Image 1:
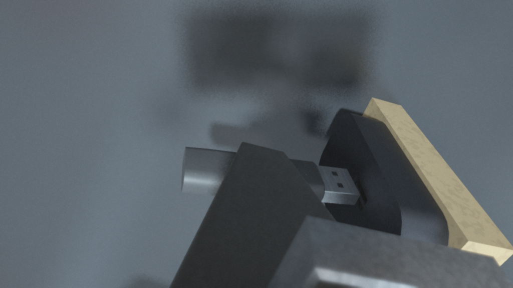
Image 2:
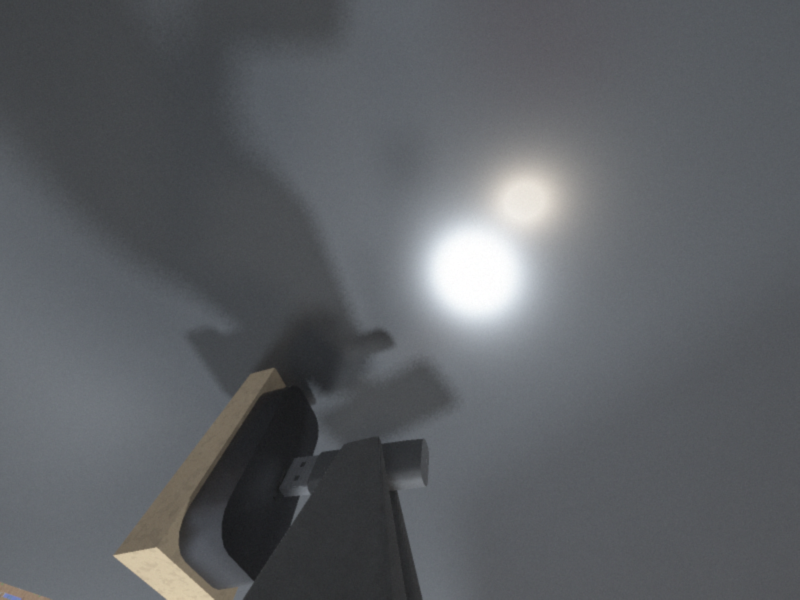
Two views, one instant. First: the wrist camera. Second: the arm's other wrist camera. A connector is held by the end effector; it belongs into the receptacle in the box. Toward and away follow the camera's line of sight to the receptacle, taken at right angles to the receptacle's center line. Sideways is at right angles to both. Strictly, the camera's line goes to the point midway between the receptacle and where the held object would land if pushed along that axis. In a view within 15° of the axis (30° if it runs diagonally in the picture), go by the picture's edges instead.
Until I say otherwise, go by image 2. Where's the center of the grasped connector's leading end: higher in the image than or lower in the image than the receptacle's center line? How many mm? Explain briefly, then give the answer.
Tip at [289, 476], receptacle at [282, 484]
Gap along the axis ≈ 1.8 mm
Pushed straight in, it lands at [285, 477]
Its miss has a component of 6.4 px toward the top of the picture
Scale that way ≈ 3.18 px/mm
Offset = 6.4 / 3.18 = 2.0 mm
Final answer: higher, 2.0 mm
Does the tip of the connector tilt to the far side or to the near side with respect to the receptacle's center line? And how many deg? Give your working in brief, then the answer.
Tip at [289, 476]
50 mm back along its center line: [419, 461]
If it were straight, that would be at [421, 449]
The difference has a component of 2.9 px to the near side
At about 0.54 px/mm, that's 2.9 / 0.54 = 5.4 mm
Its rear end leans asin(5.4 / 50) = 6° that way, so its tip points to the far side
Final answer: far side, 6 degrees
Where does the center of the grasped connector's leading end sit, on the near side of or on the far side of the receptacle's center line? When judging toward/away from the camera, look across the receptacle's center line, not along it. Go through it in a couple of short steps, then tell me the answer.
Image 2: tip at [289, 476], receptacle at [282, 484]
Image 1: tip at [350, 186], receptacle at [358, 192]
Let g be the gap along the axis, d the offset away from image 2's camera, and s the offset downward in image 2
s ≈ -2.0 mm
In image 2 it looks 2.3 mm out along the axis: 0.84 g + 0.55 d = 2.3
In image 1 it looks -1.3 mm across the axis (down is positive): -1.0 d - 0.05 s = -1.3
Solving: g = 1.8 mm, d = 1.4 mm
Final answer: far side
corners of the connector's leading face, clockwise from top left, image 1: [347, 168], [361, 195], [354, 205], [341, 178]
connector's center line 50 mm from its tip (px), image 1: [190, 169]
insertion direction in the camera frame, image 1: [0.96, 0.23, 0.18]
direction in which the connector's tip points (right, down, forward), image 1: [0.96, 0.13, 0.26]
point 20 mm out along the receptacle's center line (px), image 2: [334, 473]
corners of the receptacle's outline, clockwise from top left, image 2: [286, 464], [291, 472], [279, 506], [272, 497]
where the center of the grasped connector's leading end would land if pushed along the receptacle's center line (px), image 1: [356, 187]
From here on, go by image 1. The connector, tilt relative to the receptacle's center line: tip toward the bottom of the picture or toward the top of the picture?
up
